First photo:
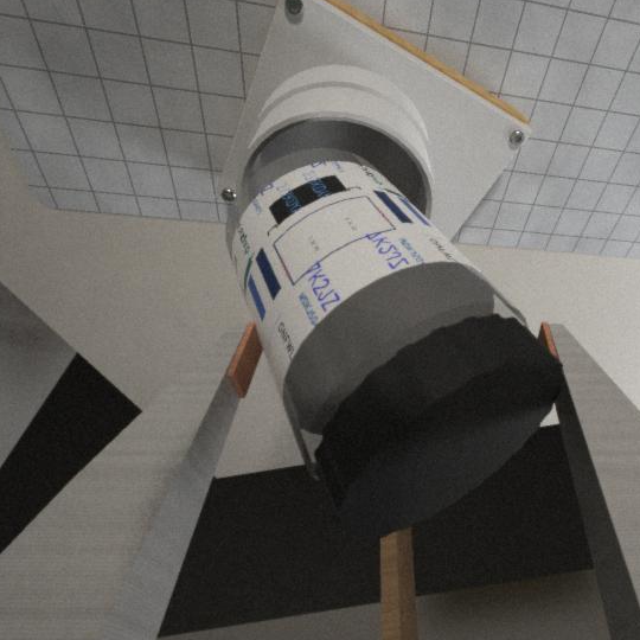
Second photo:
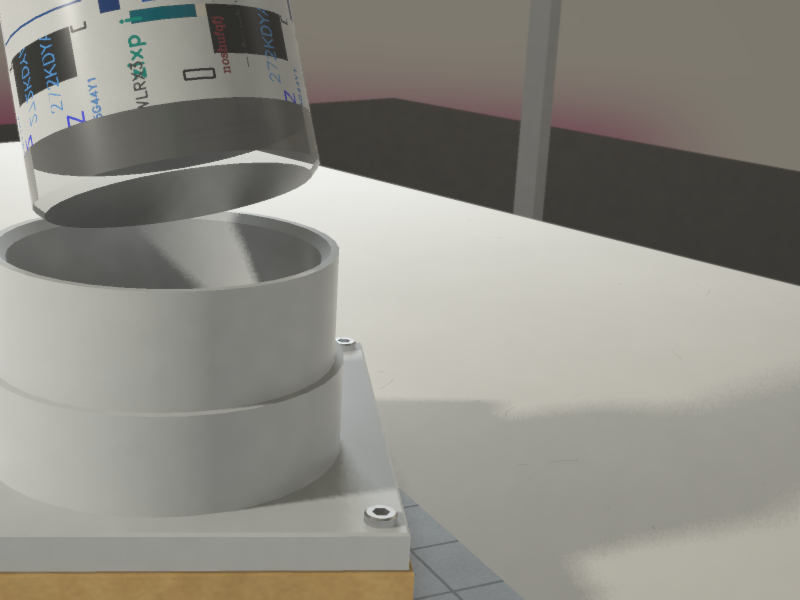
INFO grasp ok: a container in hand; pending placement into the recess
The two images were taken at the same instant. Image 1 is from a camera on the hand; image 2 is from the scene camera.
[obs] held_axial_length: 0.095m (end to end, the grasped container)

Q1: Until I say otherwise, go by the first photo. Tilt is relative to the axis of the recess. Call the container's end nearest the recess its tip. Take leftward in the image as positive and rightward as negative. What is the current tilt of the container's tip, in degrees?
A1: 24°
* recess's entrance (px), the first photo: [340, 208]
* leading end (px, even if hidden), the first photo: [315, 225]
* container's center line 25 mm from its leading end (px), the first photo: [340, 264]
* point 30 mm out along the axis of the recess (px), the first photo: [334, 257]
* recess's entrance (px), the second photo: [166, 243]
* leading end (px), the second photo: [180, 197]
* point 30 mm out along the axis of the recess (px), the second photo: [167, 105]
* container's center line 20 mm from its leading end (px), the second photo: [164, 105]
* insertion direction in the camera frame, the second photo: [-0.05, 0.96, 0.28]
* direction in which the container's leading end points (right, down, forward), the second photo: [0.19, 0.98, -0.08]
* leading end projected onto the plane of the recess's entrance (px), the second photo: [180, 252]
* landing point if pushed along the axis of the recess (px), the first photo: [318, 207]
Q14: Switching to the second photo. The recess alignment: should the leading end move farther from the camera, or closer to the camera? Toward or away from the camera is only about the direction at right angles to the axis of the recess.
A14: farther
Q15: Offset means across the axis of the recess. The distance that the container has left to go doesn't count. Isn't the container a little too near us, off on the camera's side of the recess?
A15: Yes
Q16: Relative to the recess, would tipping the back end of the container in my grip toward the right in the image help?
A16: Yes
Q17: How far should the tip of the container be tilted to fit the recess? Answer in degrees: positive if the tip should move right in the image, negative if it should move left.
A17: -10°
